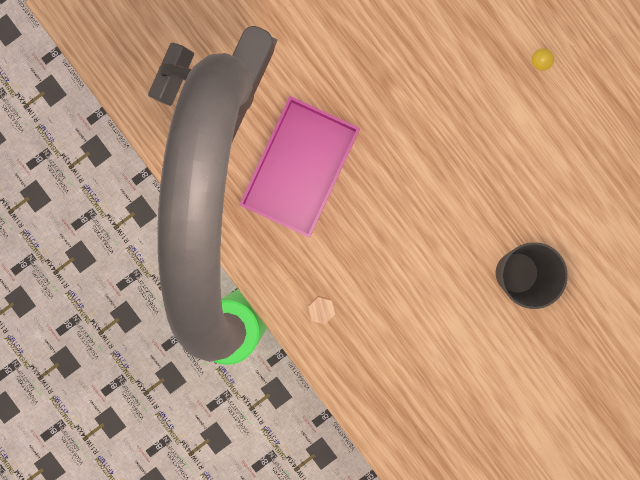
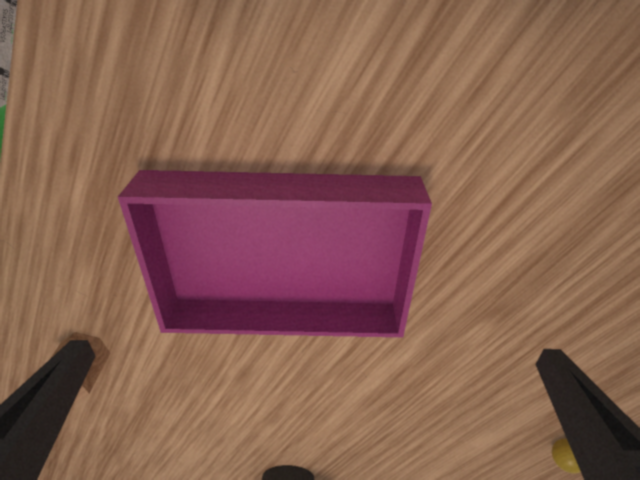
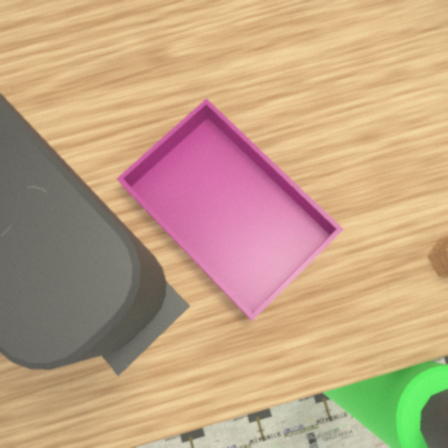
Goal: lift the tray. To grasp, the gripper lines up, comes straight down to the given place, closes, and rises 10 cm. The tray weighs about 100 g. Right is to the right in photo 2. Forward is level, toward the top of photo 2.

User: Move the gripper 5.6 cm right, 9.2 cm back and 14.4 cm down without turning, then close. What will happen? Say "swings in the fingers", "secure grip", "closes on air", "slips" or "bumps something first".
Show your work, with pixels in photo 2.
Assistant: Open fingertips: (324, 262) and (485, 265)
Their height above the table: 1.1 cm
Way in: clear.
The fingers overlap it by 2.0 cm from their tips.
Width at the pads: 0.3 cm
Once gripped, the pads press on it head-on.
Weight: about 100 g
Center of mass: (282, 254), 8.2 cm horizontally from the middle of where it's gripped
The pads can hold that.
Answer: secure grip
